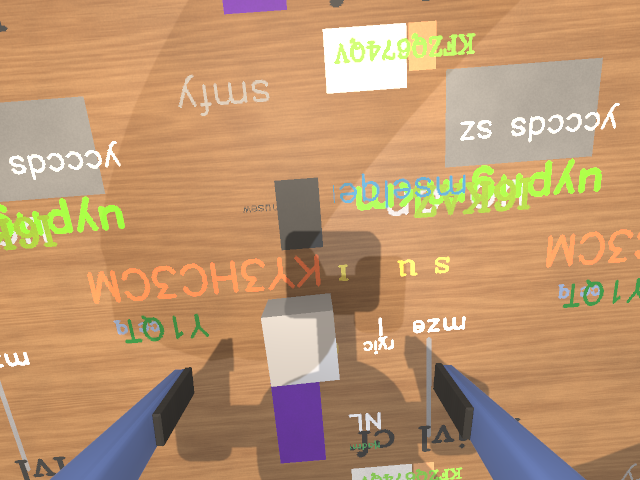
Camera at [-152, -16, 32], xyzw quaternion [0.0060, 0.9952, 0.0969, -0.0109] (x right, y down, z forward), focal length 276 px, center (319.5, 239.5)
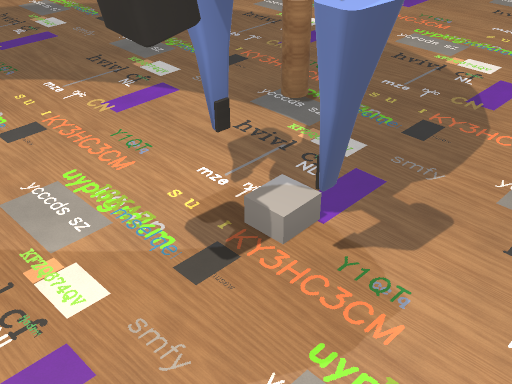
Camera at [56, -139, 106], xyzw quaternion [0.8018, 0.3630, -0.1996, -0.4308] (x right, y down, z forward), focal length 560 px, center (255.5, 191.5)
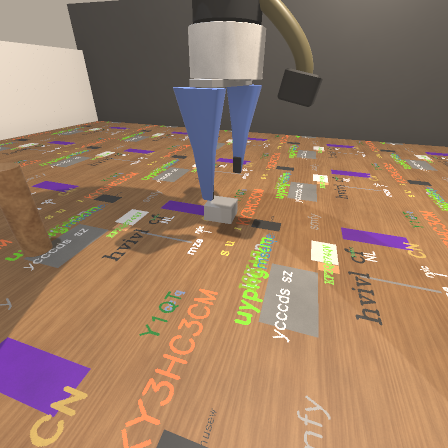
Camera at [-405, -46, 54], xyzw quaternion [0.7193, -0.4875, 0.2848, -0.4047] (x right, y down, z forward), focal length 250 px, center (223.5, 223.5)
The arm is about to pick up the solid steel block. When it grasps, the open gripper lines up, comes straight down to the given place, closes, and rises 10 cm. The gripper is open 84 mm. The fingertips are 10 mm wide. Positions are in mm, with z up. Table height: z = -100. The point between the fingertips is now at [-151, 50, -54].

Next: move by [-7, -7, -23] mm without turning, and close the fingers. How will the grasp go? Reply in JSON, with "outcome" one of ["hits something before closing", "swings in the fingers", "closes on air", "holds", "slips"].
{"outcome": "closes on air"}

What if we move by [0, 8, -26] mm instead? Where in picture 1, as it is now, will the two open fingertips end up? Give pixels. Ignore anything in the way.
[220, 354] and [408, 351]

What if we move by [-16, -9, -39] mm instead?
[260, 306] and [434, 304]

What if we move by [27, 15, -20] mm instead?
[152, 381] and [349, 377]

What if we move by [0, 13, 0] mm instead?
[197, 412] and [431, 407]

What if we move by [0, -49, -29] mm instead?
[211, 228] and [411, 226]

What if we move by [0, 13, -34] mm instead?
[227, 353] and [401, 350]
